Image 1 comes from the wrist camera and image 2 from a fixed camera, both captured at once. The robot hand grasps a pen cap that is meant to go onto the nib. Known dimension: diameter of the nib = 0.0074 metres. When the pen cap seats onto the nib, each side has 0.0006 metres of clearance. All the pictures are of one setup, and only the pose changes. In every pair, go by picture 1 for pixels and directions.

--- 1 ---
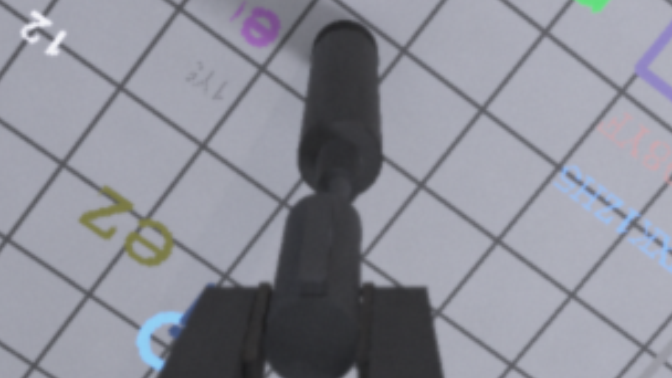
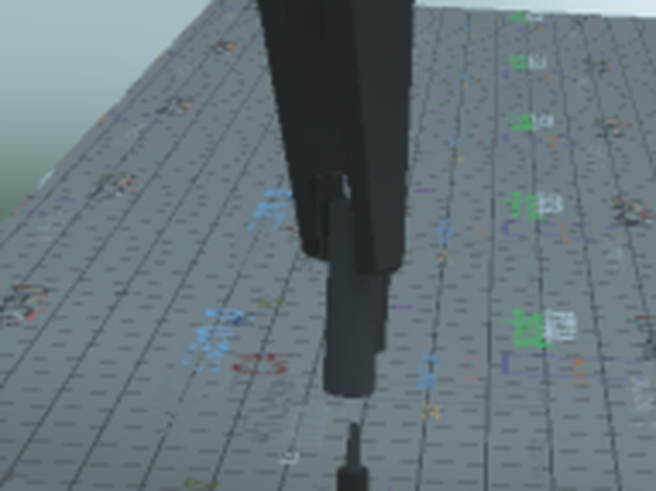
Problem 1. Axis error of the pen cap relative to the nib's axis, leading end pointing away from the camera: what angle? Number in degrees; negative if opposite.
+1
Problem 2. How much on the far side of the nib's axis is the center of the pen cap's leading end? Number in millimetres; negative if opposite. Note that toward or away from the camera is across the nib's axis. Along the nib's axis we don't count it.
+1
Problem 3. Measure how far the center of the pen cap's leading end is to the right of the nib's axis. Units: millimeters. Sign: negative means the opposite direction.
-2
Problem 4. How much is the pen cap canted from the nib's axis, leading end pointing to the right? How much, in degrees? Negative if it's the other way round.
+1
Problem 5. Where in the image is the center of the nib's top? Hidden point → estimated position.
[337, 209]
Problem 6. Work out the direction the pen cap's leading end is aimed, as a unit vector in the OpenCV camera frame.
[-0.03, -0.24, 0.97]
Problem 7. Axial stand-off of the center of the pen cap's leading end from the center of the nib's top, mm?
7 mm

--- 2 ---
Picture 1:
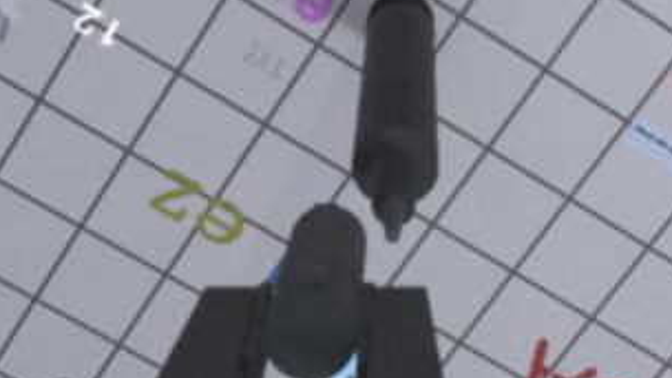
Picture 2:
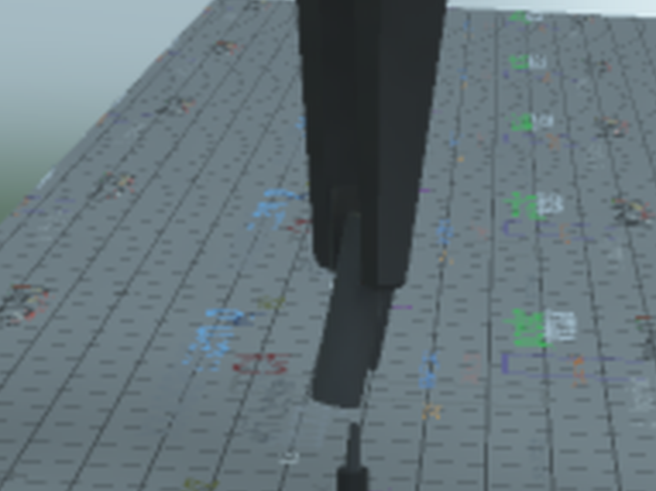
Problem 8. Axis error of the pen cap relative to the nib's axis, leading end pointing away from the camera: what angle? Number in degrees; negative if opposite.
+11
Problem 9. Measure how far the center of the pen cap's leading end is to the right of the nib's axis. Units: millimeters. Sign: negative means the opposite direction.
-9
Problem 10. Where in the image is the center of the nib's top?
[392, 236]
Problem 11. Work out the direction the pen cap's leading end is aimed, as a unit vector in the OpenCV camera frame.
[-0.01, -0.17, 0.99]
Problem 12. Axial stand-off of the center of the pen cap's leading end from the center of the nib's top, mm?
2 mm

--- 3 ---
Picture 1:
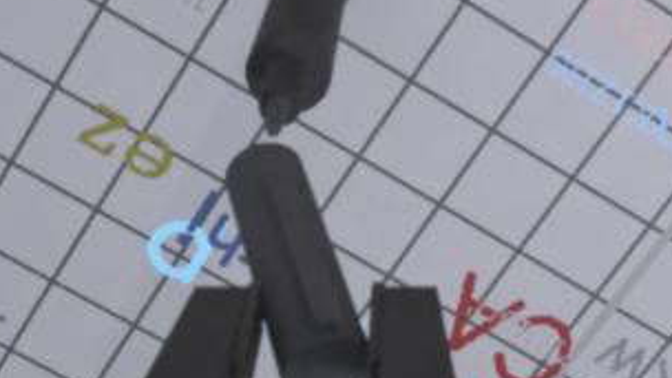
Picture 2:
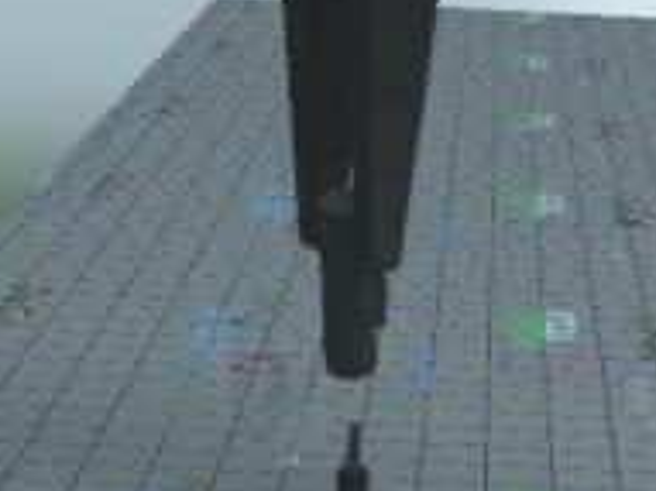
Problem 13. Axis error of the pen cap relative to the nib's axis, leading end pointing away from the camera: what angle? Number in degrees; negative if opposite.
-9
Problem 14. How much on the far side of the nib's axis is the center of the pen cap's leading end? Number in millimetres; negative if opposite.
+1
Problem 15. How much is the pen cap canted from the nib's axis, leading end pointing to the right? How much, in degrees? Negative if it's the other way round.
-19
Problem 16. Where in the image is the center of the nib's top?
[273, 130]
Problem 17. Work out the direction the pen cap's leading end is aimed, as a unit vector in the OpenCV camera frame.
[-0.28, -0.54, 0.80]
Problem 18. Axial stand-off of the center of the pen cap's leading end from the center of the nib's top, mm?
13 mm

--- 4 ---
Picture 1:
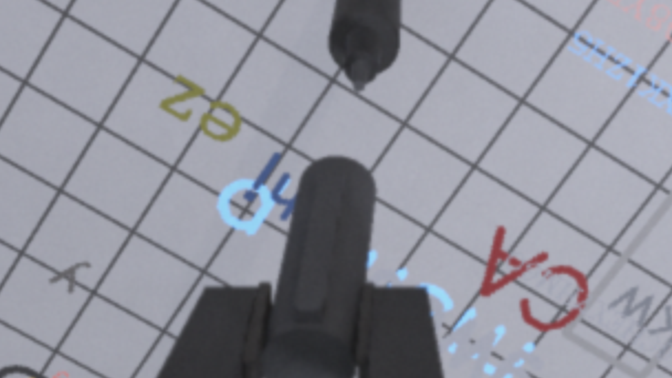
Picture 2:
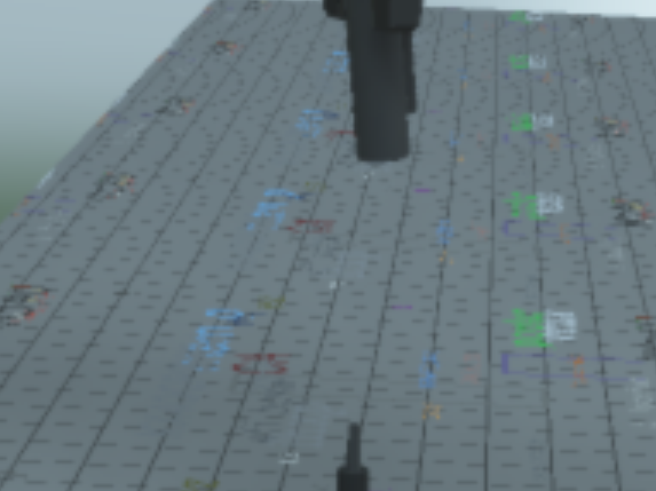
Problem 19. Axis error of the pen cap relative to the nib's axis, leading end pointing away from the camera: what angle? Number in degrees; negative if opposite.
-7
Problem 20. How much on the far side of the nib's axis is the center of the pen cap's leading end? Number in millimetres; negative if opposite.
-5
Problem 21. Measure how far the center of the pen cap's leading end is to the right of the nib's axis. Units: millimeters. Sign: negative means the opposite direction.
-1
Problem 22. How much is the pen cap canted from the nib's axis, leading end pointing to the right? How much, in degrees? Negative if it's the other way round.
+1
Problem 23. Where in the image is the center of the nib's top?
[358, 86]
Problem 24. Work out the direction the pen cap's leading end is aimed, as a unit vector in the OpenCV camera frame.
[0.03, -0.45, 0.89]
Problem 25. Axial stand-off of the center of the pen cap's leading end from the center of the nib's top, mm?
56 mm
